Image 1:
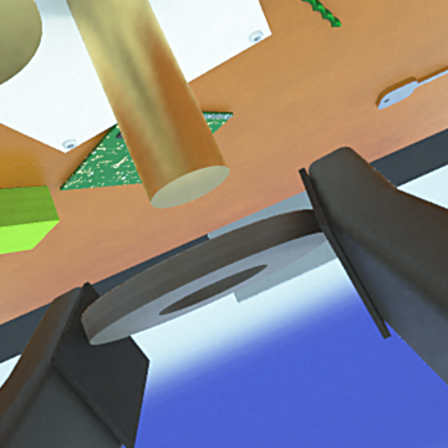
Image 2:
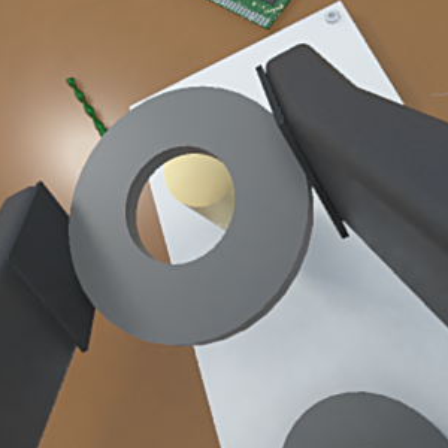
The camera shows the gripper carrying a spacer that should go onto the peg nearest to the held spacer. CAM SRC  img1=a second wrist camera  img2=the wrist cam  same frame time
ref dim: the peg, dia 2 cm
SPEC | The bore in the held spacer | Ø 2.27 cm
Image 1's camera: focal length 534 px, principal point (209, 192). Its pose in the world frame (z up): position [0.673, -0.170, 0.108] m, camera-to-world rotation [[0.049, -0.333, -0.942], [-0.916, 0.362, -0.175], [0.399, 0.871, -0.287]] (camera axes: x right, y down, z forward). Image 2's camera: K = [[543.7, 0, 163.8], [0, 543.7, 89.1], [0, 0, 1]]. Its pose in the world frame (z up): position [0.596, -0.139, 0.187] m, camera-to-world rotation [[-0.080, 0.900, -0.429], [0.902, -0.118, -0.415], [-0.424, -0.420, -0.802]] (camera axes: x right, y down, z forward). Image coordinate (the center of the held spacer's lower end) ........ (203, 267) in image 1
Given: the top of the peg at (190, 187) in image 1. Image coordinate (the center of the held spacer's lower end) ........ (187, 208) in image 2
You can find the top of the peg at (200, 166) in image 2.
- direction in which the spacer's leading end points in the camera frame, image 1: [-0.41, -0.87, 0.27]
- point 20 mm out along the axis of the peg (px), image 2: (166, 137)
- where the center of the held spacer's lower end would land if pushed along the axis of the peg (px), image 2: (223, 231)
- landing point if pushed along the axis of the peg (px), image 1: (162, 173)
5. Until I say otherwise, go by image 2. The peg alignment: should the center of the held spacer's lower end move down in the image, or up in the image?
up
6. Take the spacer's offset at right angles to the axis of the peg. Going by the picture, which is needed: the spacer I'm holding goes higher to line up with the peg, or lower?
higher
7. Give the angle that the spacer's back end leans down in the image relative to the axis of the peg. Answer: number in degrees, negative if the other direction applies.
-1
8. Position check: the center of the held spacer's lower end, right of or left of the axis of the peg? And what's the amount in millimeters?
right, 5.1 mm
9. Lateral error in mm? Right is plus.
5.1 mm
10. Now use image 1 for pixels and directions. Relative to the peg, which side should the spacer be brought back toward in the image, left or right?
Right
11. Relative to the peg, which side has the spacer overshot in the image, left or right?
Left
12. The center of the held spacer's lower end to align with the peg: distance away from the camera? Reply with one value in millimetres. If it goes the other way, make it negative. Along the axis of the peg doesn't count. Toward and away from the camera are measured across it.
+16.5
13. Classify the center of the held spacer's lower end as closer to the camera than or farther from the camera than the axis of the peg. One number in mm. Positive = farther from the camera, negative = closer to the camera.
-16.5
